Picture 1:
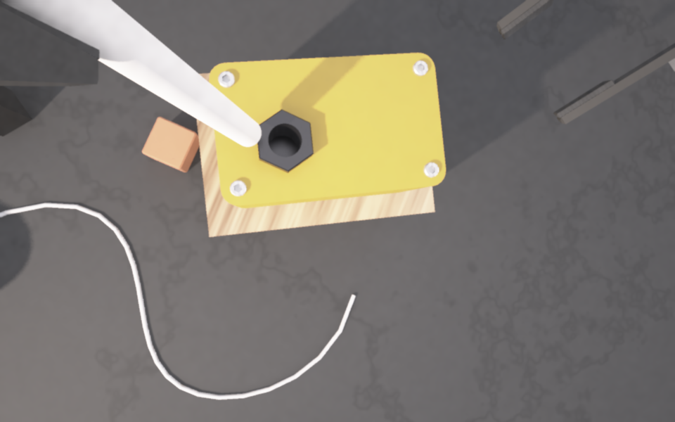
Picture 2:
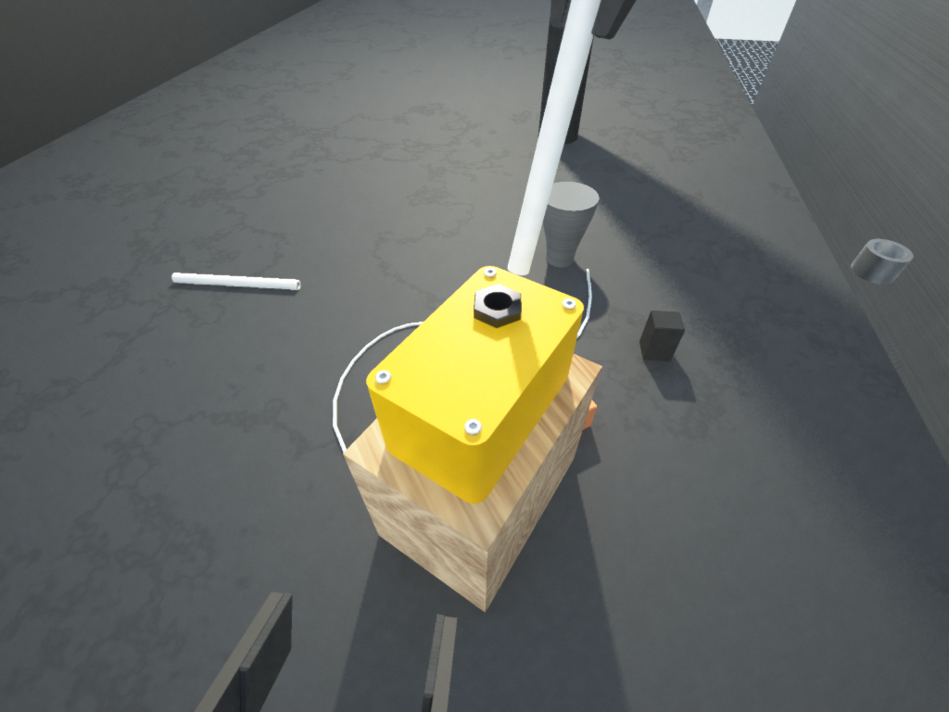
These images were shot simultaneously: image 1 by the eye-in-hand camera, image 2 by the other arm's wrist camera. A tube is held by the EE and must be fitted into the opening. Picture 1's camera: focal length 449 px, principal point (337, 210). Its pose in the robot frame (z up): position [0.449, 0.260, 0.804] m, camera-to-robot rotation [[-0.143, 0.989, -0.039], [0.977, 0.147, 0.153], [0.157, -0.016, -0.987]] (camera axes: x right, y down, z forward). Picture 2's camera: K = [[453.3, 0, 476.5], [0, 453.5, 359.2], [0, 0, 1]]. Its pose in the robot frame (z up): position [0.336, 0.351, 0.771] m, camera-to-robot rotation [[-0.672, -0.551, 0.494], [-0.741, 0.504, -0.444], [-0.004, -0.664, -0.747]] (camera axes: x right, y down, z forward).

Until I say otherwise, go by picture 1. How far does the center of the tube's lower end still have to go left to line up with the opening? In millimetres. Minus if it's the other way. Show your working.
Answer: Tip at (248, 133), opening at (285, 140)
Gap along the axis ≈ 7.5 mm
Pushed straight in, it lands at (249, 137)
Its miss has a component of 36.1 px left
Scale that way ≈ 3.25 px/mm
Offset = 36.1 / 3.25 = 11.1 mm
Answer: -11.1
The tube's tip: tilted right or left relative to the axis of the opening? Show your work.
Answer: Tip at (248, 133)
50 mm back along its center line: (166, 75)
If it were straight, that would be at (237, 82)
The difference has a component of 72.3 px left
At about 5.67 px/mm, that's 72.3 / 5.67 = 12.8 mm
Its upper end leans asin(12.8 / 50) = 15° that way, so its tip points right
Answer: right
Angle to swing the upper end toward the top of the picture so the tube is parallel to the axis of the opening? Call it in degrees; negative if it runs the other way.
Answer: -1
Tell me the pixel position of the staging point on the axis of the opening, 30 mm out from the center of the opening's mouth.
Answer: (290, 119)
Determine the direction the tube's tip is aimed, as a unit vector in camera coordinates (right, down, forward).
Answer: [0.10, 0.04, 0.99]
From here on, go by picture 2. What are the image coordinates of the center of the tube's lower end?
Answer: (518, 269)
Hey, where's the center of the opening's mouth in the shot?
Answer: (497, 300)
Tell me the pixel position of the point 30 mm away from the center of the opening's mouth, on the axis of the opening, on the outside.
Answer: (500, 227)
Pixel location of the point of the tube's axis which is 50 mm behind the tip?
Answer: (557, 118)
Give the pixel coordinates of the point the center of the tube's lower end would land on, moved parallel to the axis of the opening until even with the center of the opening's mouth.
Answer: (516, 286)
